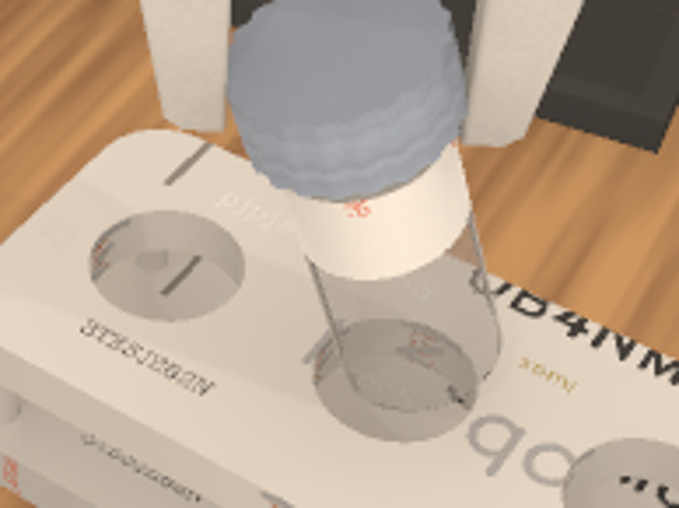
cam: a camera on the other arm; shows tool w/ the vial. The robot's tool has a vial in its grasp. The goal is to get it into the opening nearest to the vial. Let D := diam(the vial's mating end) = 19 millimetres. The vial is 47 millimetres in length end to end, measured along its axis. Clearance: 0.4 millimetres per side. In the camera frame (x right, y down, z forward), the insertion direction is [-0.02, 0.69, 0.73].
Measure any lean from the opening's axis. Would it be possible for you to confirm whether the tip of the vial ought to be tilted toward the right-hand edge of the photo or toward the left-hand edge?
It ought to be tilted toward the left-hand edge.

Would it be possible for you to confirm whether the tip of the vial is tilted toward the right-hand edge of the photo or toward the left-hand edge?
It is tilted toward the right-hand edge.

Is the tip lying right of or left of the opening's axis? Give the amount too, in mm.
3 mm right
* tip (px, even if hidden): [422, 353]
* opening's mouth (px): [395, 378]
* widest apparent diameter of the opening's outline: 167 px
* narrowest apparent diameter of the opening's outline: 122 px
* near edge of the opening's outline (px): [384, 440]
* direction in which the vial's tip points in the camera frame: [0.28, 0.66, 0.69]
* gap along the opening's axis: 5 mm
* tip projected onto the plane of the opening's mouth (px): [417, 382]
